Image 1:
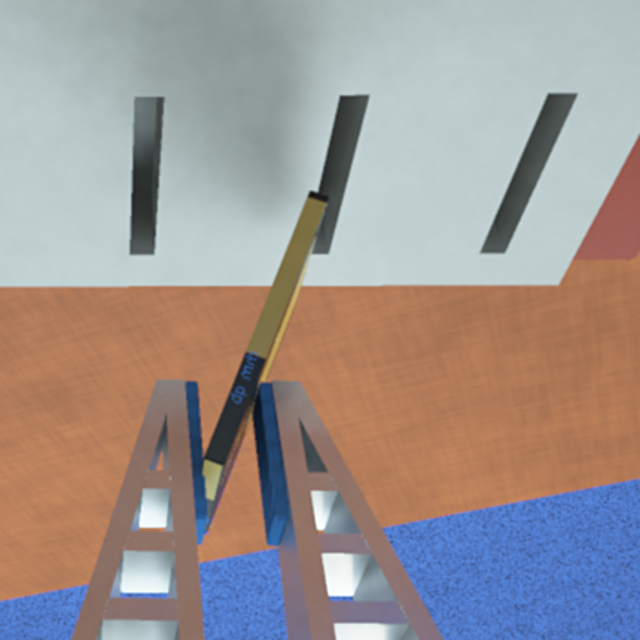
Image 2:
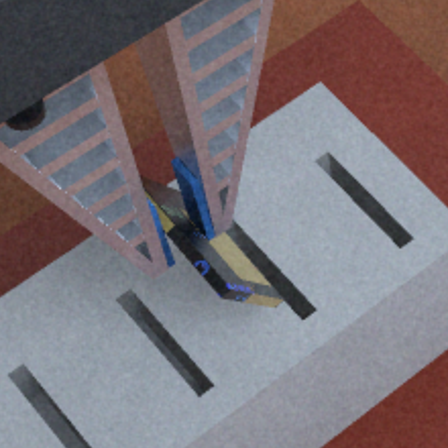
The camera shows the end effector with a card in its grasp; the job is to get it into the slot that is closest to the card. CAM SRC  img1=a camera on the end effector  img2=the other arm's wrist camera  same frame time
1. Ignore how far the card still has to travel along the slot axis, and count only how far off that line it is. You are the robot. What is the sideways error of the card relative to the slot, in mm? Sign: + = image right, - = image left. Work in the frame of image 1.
-5 mm
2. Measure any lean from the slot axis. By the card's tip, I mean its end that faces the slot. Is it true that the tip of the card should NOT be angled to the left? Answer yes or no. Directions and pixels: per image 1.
no
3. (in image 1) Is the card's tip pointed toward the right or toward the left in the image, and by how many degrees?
Toward the right, 25°
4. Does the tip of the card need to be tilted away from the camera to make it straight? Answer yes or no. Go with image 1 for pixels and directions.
yes
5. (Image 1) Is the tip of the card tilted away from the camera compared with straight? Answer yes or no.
no
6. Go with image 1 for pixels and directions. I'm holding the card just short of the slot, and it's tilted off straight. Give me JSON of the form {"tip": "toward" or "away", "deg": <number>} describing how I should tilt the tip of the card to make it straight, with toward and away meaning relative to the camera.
{"tip": "away", "deg": 6}
